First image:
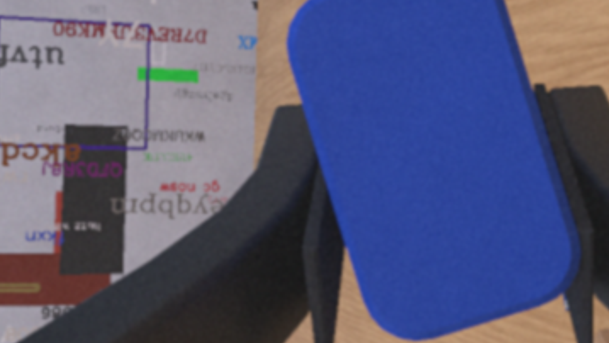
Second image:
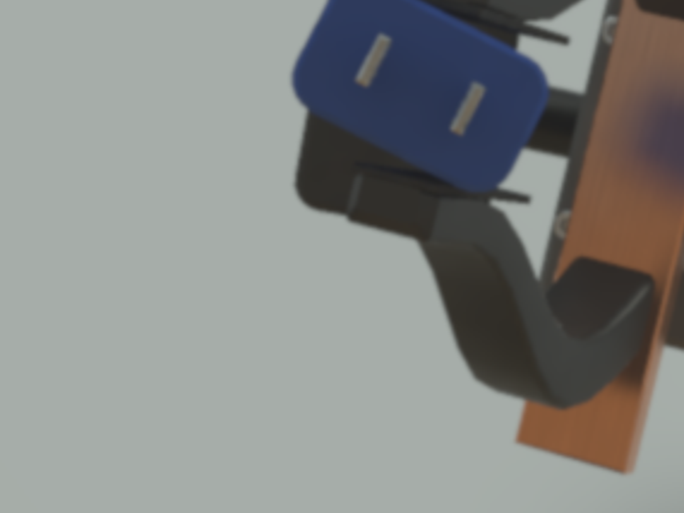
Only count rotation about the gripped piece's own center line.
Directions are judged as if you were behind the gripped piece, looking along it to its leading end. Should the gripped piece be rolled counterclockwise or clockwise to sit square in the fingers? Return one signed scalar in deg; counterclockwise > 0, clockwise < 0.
-14
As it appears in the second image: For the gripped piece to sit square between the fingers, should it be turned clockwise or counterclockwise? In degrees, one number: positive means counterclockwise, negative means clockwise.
14
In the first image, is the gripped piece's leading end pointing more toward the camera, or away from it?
Away
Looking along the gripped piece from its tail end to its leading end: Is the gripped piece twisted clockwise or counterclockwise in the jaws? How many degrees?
Counterclockwise, 14 degrees
